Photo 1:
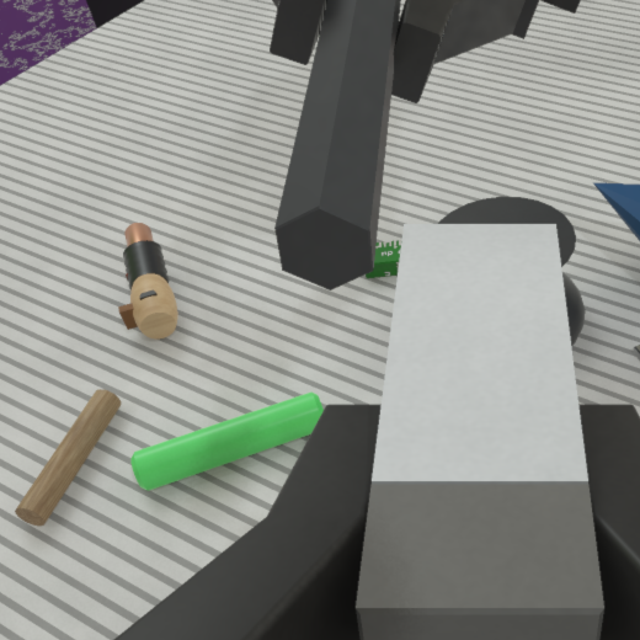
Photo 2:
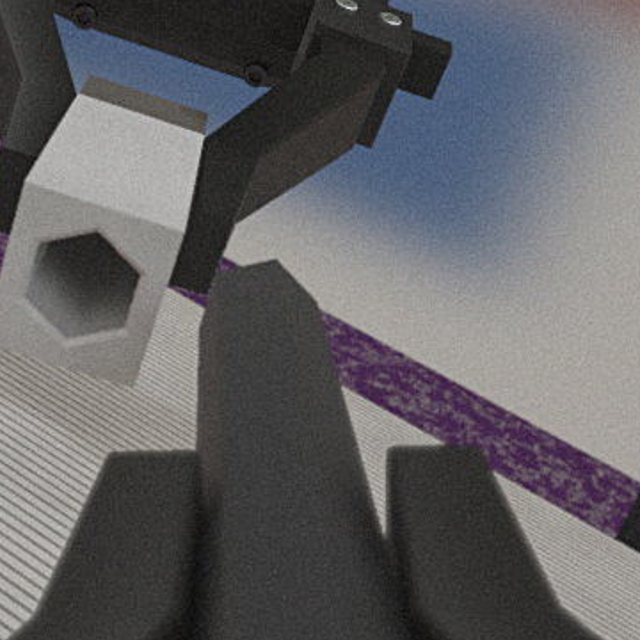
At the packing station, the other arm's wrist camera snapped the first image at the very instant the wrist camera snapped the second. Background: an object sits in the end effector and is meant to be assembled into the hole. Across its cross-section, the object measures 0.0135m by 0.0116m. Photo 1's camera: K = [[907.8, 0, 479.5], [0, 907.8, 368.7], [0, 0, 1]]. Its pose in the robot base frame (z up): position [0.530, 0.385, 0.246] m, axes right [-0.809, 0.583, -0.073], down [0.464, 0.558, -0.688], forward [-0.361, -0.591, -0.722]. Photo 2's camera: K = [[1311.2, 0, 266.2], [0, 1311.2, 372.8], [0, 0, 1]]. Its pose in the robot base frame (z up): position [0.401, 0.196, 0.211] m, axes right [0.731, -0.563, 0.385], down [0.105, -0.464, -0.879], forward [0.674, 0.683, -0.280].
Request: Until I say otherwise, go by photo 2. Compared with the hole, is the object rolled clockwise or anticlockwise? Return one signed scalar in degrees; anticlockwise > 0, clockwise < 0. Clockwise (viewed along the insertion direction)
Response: 1

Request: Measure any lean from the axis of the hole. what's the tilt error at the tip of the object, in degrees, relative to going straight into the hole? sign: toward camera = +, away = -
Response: -6°

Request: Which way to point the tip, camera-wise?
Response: Toward the camera.

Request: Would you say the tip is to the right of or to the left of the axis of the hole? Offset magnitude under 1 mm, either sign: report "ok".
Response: Right

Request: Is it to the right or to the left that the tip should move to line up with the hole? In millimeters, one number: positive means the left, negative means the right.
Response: 19.8

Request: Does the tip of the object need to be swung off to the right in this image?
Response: Yes.

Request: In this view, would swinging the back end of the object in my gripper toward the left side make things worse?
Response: No

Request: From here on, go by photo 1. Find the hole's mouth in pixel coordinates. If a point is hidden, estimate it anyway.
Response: (479, 293)

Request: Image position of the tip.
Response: (324, 251)

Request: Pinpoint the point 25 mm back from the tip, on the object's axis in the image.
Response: (342, 142)

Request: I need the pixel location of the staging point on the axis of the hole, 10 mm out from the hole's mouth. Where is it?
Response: (479, 250)

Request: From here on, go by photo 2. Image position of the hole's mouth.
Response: (81, 288)

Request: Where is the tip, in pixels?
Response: (257, 314)

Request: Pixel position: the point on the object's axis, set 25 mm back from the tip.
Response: (267, 391)

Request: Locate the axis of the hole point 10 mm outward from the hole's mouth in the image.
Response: (68, 322)

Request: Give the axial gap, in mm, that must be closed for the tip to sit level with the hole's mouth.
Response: 2.8 mm

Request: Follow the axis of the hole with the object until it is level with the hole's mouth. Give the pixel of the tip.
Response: (258, 304)

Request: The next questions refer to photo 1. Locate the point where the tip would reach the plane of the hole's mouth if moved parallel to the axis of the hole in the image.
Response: (321, 263)

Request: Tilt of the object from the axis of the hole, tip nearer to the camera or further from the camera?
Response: Further

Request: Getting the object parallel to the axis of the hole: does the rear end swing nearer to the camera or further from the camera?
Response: Further
